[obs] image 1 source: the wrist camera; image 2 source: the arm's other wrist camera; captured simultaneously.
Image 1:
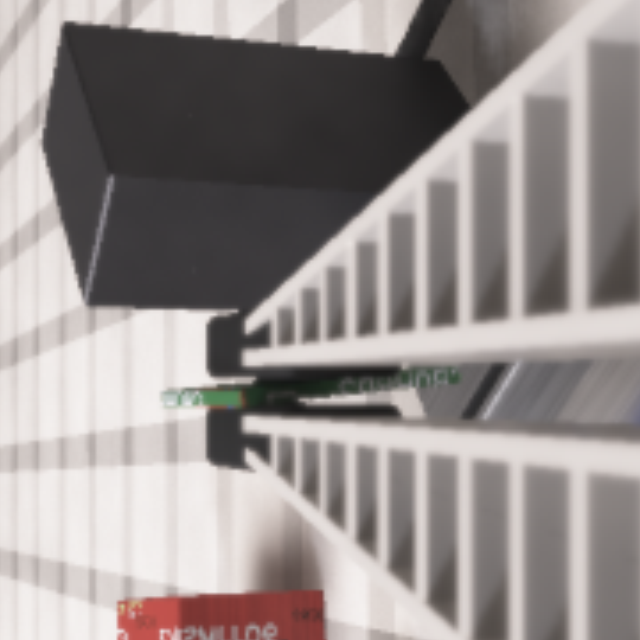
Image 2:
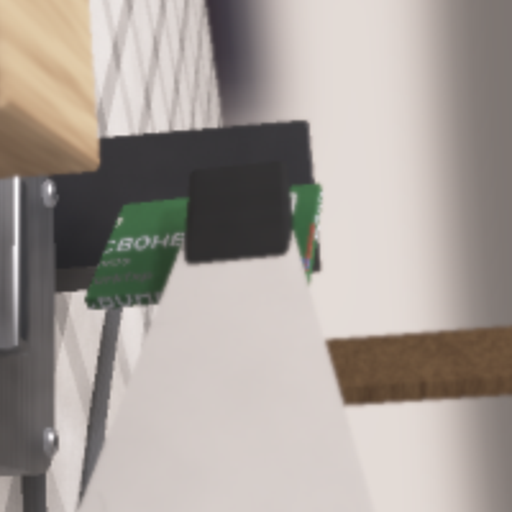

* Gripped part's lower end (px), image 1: (409, 375)
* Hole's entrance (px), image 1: (490, 379)
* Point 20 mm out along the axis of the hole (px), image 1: (359, 377)
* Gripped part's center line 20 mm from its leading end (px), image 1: (281, 389)
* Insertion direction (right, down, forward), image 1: [0.94, 0.01, 0.35]
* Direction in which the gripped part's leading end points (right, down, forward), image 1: [0.88, -0.10, 0.46]
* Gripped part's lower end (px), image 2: (106, 254)
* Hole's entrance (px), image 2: (23, 259)
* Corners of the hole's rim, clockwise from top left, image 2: (21, 179), (26, 184), (26, 341), (20, 338)
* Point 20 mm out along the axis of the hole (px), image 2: (154, 249)
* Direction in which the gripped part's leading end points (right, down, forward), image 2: [-0.97, 0.10, 0.23]
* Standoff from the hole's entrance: 12.6 mm
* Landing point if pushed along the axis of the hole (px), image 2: (24, 261)
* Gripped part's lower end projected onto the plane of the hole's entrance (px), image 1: (490, 377)
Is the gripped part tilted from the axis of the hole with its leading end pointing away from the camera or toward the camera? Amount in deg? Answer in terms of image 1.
Away, 7°
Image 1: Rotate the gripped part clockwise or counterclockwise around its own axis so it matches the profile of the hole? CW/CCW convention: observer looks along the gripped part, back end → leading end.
Counterclockwise
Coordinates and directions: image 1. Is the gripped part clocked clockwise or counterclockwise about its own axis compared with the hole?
Clockwise
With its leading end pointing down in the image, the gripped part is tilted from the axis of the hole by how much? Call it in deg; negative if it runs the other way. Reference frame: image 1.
-6
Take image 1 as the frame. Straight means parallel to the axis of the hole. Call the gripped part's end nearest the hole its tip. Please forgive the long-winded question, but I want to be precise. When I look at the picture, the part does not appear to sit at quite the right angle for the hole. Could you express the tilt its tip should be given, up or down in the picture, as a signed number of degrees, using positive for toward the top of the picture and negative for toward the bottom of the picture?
-6°
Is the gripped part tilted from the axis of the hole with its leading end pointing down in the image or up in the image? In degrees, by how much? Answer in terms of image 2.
Down, 1°
